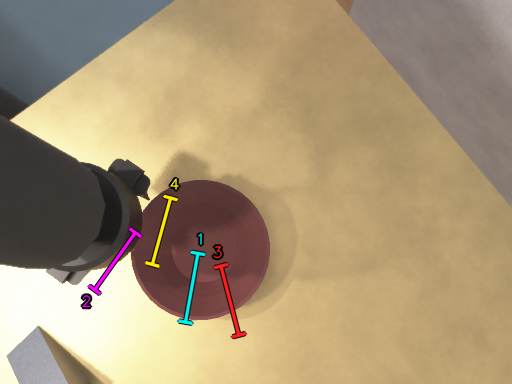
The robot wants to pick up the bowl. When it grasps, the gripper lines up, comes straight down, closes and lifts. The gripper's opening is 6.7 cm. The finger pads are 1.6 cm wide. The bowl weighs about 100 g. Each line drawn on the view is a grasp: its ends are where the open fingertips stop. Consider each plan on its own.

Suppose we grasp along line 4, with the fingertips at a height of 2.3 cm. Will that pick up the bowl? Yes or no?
No

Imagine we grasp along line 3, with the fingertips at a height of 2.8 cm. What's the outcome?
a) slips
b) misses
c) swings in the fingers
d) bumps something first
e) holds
c
